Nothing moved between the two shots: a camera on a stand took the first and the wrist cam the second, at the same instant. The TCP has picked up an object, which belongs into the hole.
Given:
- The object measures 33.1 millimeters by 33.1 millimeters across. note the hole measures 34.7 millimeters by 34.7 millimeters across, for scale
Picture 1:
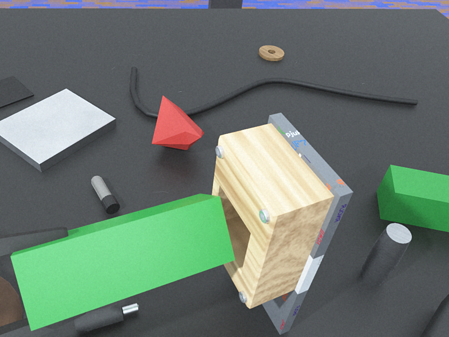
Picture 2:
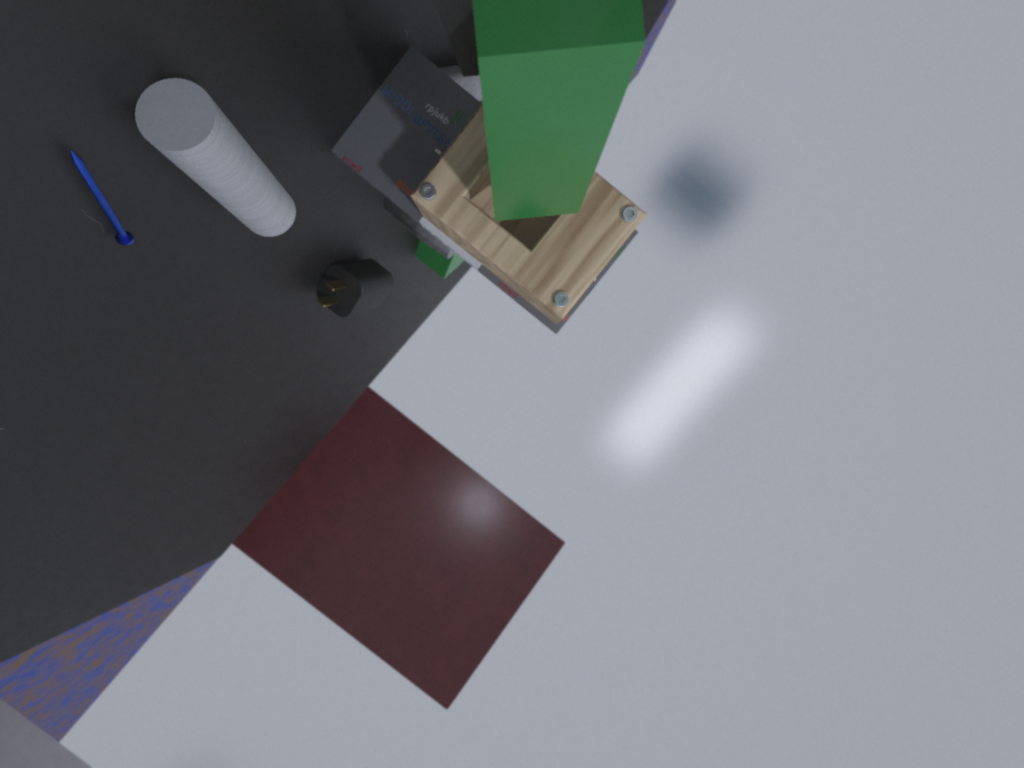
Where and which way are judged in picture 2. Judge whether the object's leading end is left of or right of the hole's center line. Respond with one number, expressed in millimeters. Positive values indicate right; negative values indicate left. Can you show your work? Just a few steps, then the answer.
Tip at (532, 175), hole at (524, 189)
Gap along the axis ≈ 5.4 mm
Pushed straight in, it lands at (532, 180)
Its miss has a component of 7.0 px right
Scale that way ≈ 2.47 px/mm
Offset = 7.0 / 2.47 = 2.8 mm
So: 2.8

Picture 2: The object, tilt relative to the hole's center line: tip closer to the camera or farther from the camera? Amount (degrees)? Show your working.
Tip at (532, 175)
50 mm back along its center line: (540, 101)
If it were straight, that would be at (539, 110)
The difference has a component of 8.6 px farther from the camera
At about 3.52 px/mm, that's 8.6 / 3.52 = 2.4 mm
Its rear end leans asin(2.4 / 50) = 3° that way, so its tip points closer to the camera
So: Closer, 3°

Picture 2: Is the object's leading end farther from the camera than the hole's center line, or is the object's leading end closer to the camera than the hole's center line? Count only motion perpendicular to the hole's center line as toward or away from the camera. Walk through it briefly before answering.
Picture 2: tip at (532, 175), hole at (524, 189)
Picture 1: tip at (216, 224), hole at (229, 228)
Let g be the gap along the axis, d the offset away from picture 2's camera, and s the offset to the right in picture 2
s ≈ 2.9 mm
In picture 2 it looks 5.2 mm out along the axis: 0.33 g + 0.95 d - 0.02 s = 5.2
In picture 1 it looks 5.9 mm out along the axis: 0.93 g + 0.33 d - 0.14 s = 5.9
Solving: g = 5.5 mm, d = 3.6 mm
So: Farther
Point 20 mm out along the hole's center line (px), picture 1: (195, 240)
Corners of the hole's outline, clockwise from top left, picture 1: (218, 184), (249, 233), (240, 272), (212, 224)
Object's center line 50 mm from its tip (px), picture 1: (124, 253)
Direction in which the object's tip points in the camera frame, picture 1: [0.91, -0.24, 0.34]
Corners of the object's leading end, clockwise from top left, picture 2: (486, 137), (570, 129), (578, 212), (494, 221)
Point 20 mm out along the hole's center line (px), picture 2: (525, 169)
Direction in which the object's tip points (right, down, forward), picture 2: [0.00, 0.00, 1.00]
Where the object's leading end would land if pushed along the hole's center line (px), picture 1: (225, 221)
